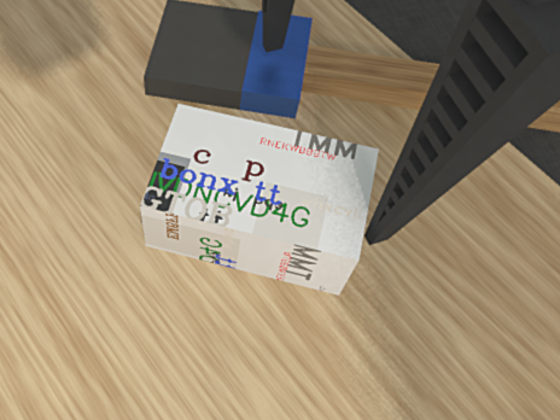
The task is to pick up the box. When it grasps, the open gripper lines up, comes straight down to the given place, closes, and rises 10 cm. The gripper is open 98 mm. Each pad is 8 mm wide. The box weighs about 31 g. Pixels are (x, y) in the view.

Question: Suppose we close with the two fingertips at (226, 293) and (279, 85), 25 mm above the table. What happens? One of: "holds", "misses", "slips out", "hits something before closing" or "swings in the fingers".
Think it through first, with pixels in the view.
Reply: Way in: clear.
The fingers overlap it by 7 mm from their tips.
Width at the pads: 48 mm
Once gripped, the pads press on it head-on.
Weight: about 31 g
Center of mass: (258, 199), 3 mm horizontally from the middle of where it's gripped
The pads can hold that.
Answer: holds
